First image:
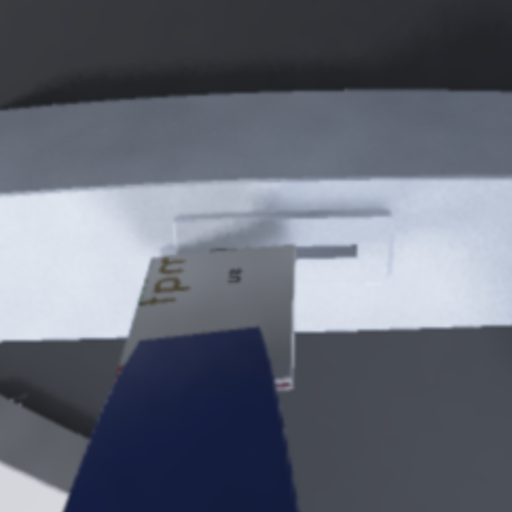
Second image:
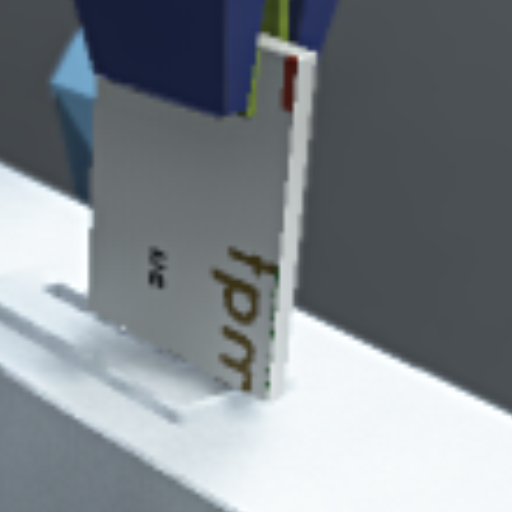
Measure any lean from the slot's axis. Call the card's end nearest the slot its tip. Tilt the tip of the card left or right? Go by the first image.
Left

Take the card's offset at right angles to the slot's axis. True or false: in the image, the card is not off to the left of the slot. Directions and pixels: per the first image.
False

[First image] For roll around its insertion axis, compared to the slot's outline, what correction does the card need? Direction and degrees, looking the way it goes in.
Clockwise 6°

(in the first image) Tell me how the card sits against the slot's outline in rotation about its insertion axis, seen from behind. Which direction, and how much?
Counterclockwise, 6 degrees

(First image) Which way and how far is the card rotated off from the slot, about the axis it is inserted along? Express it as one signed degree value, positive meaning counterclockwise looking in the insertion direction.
+6°
